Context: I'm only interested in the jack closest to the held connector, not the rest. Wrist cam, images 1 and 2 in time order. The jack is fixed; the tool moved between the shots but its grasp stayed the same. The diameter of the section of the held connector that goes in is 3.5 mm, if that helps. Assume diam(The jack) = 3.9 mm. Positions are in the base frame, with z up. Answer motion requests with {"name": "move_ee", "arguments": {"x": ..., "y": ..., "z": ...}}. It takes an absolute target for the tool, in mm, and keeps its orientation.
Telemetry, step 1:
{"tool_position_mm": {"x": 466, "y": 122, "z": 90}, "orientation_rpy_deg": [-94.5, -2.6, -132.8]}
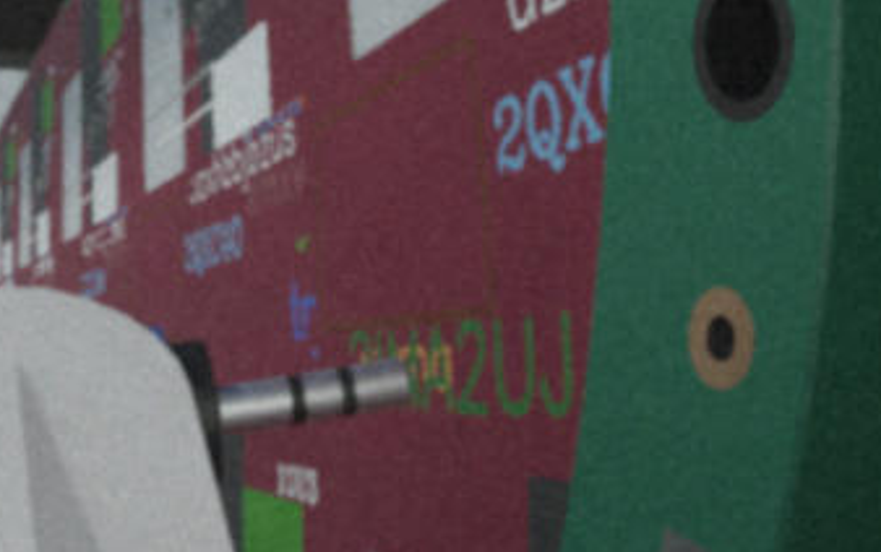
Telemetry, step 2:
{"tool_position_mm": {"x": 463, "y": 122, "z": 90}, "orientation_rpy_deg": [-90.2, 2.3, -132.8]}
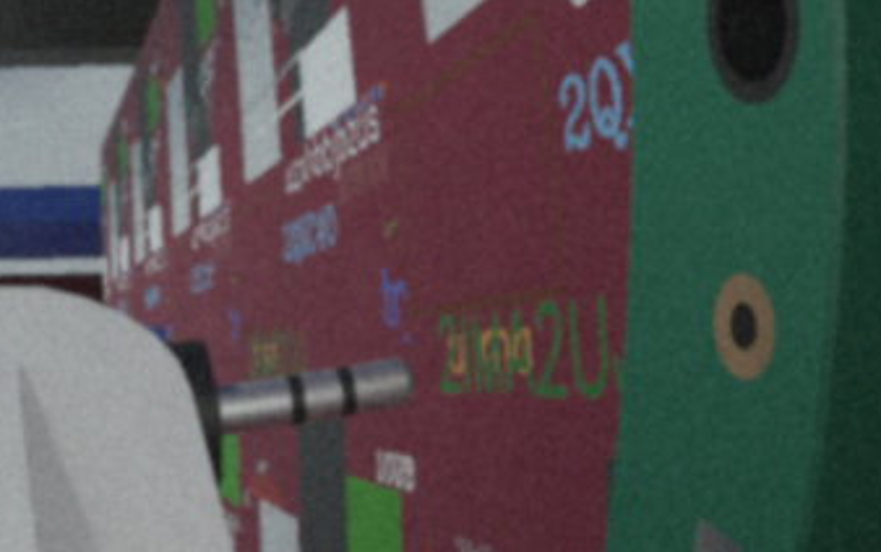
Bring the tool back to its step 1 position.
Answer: {"name": "move_ee", "arguments": {"x": 466, "y": 122, "z": 90}}
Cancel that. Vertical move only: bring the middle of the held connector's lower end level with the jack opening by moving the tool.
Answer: {"name": "move_ee", "arguments": {"x": 463, "y": 122, "z": 61}}
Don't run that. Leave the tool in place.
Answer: {"name": "move_ee", "arguments": {"x": 463, "y": 122, "z": 90}}
